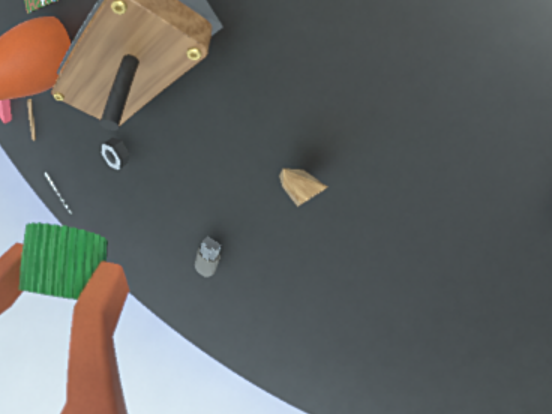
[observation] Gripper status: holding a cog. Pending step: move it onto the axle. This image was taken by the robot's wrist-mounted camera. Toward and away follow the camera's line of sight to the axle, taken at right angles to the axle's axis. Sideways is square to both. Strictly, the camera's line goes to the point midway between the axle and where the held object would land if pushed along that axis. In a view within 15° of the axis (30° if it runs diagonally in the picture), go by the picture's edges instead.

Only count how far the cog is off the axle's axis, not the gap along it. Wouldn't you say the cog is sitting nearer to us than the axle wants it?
No

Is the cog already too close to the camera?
No

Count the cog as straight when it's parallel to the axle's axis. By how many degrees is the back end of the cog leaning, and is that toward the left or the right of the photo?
5°, toward the right.

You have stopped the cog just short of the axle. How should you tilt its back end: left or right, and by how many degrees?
Left, 5°

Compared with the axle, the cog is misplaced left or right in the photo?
Left

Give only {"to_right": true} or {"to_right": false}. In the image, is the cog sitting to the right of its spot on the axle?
{"to_right": false}

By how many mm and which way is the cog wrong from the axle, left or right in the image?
5.7 mm left
